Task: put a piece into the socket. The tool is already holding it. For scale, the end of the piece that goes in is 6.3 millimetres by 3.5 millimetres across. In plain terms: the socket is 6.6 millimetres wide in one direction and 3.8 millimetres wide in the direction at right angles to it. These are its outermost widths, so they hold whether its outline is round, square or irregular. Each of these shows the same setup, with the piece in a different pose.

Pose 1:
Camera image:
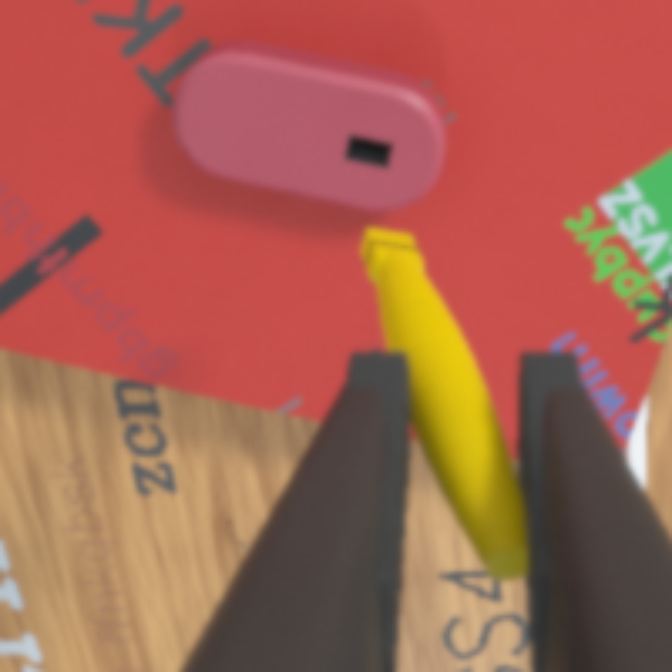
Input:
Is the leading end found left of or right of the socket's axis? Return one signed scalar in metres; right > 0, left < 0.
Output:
0.0047

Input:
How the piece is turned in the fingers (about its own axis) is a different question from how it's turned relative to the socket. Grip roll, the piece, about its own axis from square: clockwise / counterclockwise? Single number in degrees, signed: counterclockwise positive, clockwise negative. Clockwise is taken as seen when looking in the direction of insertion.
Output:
-17

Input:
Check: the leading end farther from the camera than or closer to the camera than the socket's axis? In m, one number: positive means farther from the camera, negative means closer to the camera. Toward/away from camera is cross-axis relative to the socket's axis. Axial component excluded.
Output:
0.0017

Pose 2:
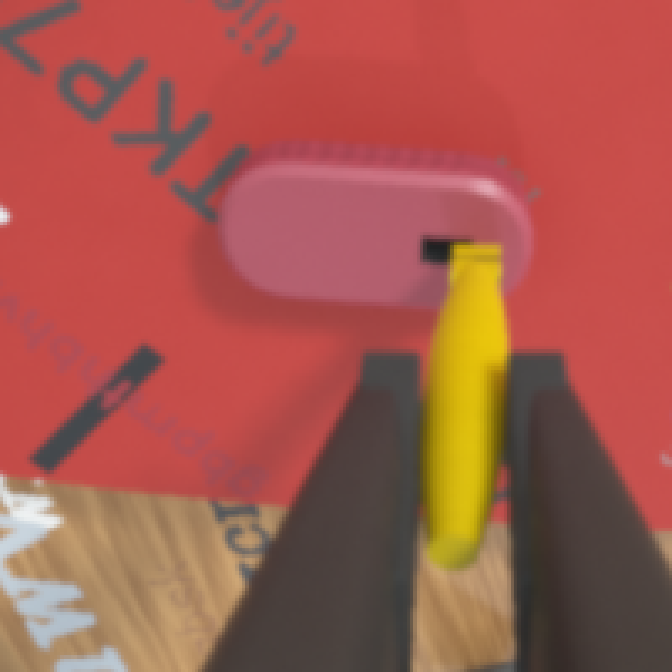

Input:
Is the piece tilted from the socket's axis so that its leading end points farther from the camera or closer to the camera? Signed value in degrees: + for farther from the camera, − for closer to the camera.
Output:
6

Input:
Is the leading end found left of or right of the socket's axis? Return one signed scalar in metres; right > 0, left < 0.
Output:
0.0043

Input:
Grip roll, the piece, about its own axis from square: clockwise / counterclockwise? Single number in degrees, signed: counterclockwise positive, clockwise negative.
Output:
0

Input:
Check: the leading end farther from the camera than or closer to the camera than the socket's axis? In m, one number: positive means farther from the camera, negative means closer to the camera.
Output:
0.0005

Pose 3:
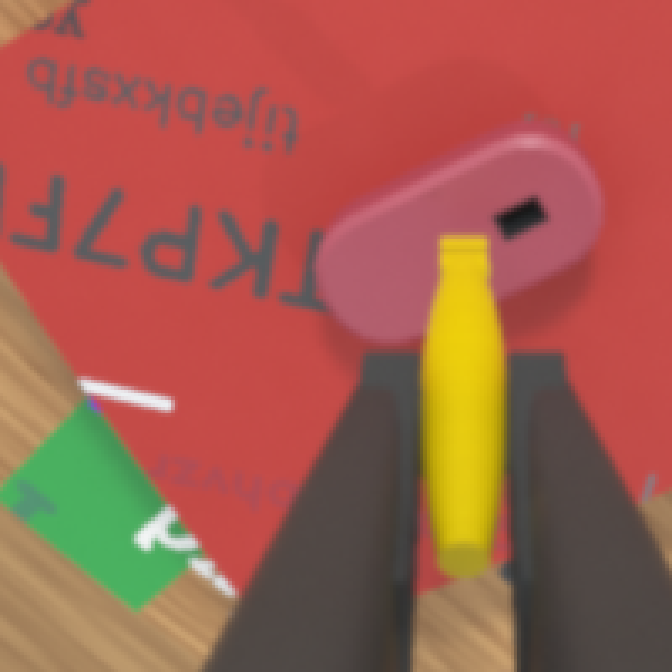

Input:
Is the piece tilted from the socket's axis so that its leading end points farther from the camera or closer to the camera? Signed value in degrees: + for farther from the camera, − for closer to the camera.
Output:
-3

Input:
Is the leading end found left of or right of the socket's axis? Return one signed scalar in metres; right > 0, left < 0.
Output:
-0.0078

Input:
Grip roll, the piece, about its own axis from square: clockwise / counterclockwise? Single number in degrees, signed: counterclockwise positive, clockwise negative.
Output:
0

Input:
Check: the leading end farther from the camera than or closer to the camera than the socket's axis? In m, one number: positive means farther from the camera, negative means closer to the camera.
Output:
0.0025

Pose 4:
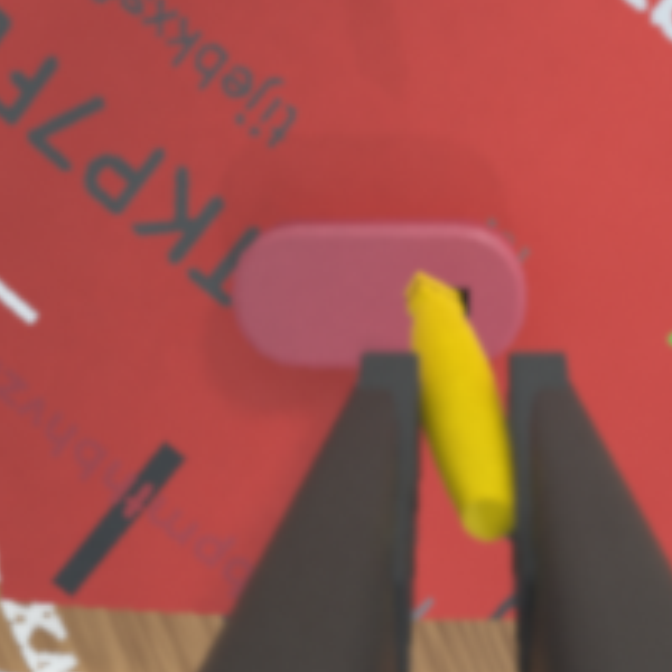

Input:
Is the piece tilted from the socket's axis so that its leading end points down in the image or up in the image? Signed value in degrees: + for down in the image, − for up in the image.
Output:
-5

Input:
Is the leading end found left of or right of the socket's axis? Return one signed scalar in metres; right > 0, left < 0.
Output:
-0.0019

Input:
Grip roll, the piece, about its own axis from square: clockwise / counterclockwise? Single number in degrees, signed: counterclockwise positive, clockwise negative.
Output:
-31

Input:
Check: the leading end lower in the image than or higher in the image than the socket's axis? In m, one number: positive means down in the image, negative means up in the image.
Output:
-0.0035

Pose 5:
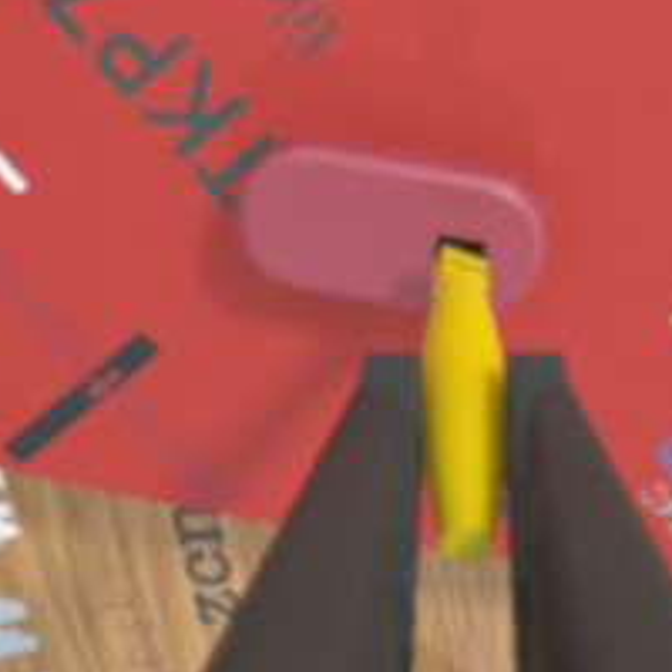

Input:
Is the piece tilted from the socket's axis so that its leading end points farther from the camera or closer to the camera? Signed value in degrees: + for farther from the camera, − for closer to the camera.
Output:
0

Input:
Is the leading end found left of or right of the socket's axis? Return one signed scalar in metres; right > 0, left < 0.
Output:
0.0000

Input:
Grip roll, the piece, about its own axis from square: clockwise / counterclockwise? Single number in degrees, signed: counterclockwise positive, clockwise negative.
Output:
-21

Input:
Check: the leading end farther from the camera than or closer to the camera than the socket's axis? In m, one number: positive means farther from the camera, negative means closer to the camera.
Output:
-0.0001

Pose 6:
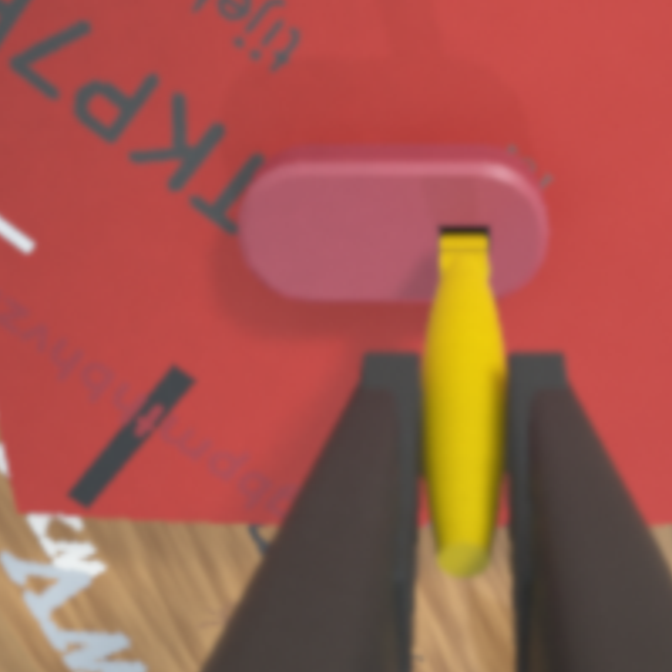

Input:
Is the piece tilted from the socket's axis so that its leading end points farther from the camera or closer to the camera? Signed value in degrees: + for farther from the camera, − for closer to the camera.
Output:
0

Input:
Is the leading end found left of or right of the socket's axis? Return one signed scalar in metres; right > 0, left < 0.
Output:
0.0000

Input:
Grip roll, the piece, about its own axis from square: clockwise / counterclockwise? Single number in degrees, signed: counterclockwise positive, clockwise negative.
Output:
0

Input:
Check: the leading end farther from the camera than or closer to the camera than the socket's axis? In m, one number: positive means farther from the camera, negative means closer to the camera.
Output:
0.0000

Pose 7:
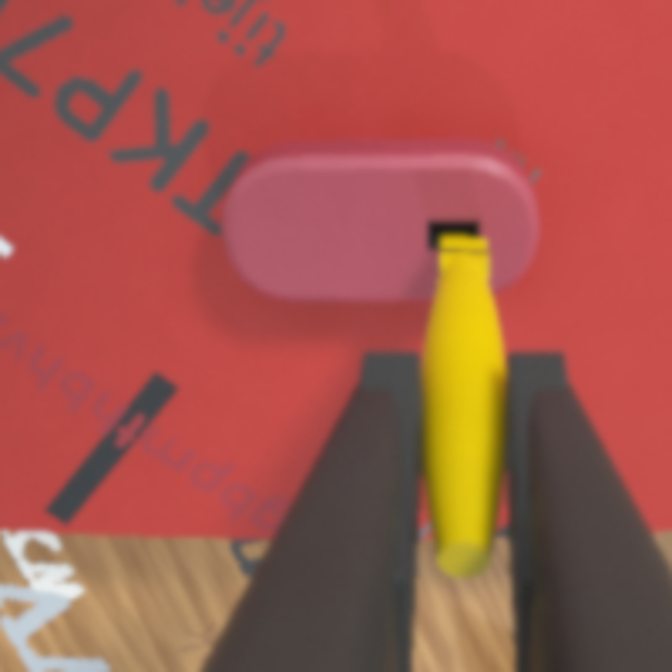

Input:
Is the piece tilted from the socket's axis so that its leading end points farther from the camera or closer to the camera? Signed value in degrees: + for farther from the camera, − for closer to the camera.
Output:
-2

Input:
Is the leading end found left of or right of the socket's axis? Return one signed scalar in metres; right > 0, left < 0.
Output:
0.0013

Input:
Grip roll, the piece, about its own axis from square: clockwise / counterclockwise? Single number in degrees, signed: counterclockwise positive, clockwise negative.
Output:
-3

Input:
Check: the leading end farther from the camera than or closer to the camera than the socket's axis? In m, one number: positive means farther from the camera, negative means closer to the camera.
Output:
0.0019

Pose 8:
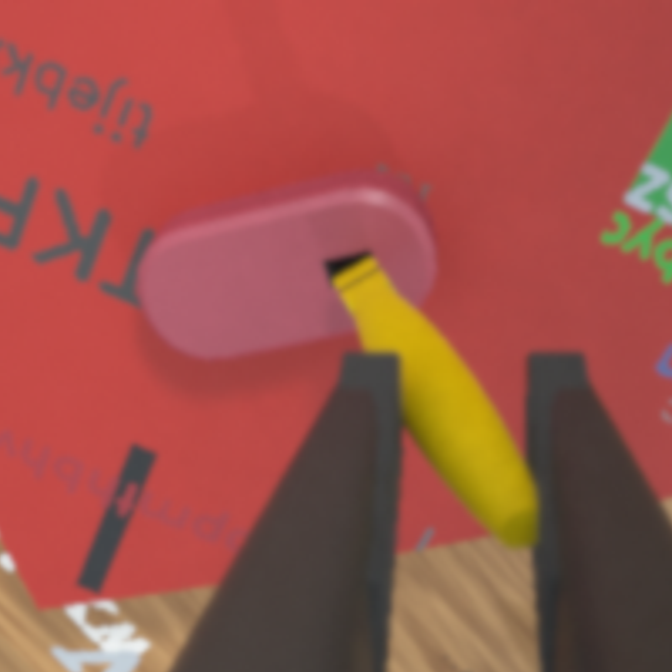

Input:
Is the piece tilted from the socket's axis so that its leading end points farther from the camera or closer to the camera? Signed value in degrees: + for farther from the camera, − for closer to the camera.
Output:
9

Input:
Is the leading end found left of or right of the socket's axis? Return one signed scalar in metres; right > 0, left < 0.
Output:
0.0012

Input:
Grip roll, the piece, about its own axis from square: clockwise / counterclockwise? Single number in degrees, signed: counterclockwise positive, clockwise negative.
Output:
26

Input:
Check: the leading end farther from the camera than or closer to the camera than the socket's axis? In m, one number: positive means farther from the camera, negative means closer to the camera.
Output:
0.0000
